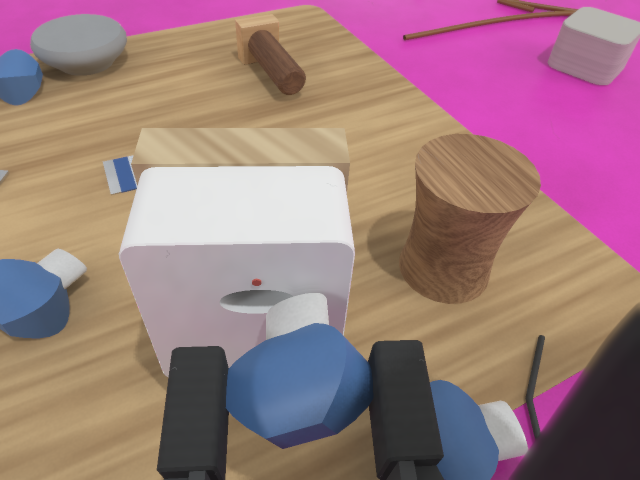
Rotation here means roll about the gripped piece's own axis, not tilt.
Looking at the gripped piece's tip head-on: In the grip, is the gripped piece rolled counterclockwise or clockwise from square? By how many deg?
30° clockwise
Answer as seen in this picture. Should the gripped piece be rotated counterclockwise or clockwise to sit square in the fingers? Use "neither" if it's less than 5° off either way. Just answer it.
clockwise
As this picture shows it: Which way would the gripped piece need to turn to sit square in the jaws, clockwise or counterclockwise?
clockwise
